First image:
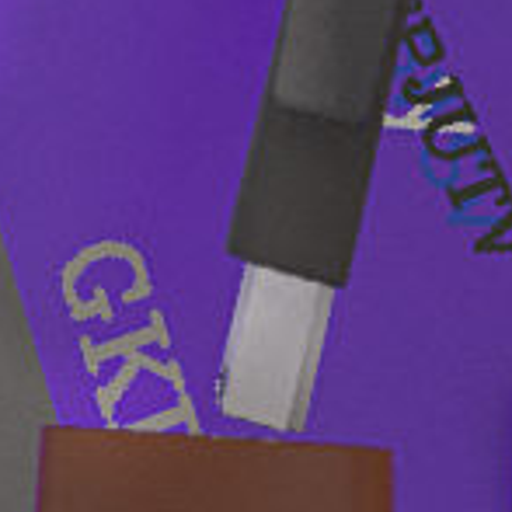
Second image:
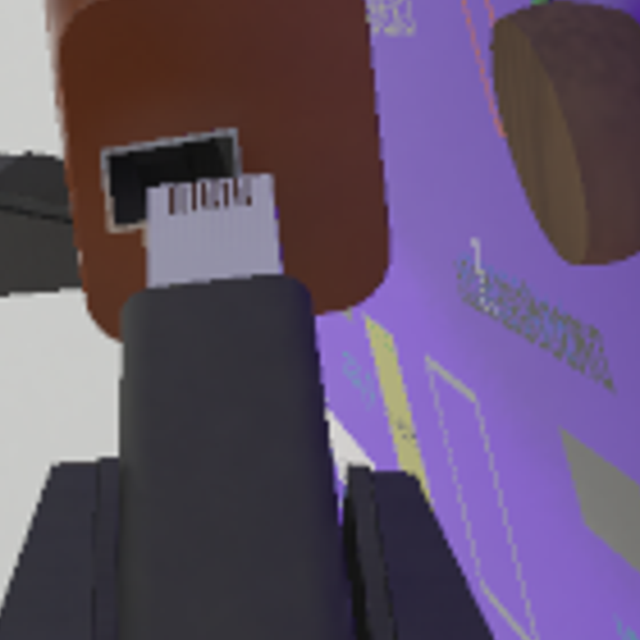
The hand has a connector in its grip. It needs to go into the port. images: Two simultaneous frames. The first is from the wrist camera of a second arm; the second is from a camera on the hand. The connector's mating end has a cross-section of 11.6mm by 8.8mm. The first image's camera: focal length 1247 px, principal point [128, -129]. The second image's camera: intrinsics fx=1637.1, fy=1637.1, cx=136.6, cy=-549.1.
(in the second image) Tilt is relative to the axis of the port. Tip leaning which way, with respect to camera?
Toward the camera.

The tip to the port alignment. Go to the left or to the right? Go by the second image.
left

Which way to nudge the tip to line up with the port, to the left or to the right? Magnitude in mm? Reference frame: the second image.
2.9 mm left

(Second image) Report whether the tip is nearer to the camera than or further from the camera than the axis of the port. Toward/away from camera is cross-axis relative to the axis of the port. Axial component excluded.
further

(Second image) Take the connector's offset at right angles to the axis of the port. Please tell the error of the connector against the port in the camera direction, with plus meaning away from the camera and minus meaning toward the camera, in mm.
+2.6 mm

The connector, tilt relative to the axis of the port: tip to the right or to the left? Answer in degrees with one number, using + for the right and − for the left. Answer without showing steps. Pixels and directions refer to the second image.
10
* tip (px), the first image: [247, 414]
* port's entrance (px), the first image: [229, 436]
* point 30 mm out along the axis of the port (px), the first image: [237, 143]
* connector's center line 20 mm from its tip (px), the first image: [292, 224]
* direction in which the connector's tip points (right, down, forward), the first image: [-0.27, 0.93, -0.25]
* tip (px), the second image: [213, 207]
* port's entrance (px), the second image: [173, 180]
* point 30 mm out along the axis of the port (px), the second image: [226, 374]
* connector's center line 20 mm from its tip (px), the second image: [223, 383]
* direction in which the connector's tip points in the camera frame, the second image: [0.00, -0.28, 0.96]
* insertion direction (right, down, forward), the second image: [-0.12, -0.06, 0.99]
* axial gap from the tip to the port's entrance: 2.3 mm
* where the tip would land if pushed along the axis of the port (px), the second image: [209, 195]
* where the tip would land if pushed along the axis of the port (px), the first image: [247, 437]
